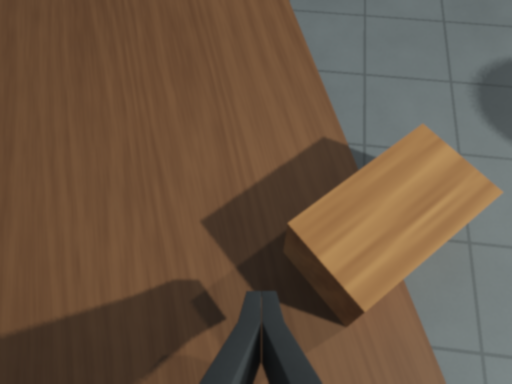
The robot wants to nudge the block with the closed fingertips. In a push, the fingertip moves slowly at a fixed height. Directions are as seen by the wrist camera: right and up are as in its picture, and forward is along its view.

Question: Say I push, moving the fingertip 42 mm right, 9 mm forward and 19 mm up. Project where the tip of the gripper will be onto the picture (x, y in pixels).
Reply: [372, 253]

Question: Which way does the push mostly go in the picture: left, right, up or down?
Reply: right

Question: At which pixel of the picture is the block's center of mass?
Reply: [385, 224]

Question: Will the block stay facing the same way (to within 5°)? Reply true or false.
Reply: false

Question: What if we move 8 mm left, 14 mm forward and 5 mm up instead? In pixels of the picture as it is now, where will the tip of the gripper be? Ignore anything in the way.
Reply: [240, 288]

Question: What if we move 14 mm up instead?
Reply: [261, 270]
